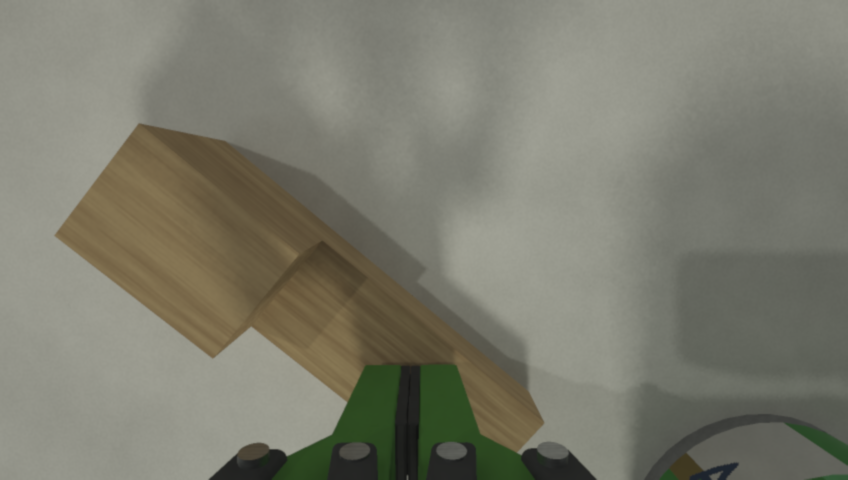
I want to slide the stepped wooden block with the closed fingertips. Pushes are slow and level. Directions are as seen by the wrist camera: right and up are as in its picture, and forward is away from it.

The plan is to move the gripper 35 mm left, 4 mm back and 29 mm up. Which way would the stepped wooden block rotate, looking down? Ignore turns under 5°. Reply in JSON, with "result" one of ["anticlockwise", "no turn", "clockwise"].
{"result": "no turn"}

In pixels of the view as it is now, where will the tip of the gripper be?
(257, 270)

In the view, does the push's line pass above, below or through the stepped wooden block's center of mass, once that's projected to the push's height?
Through it
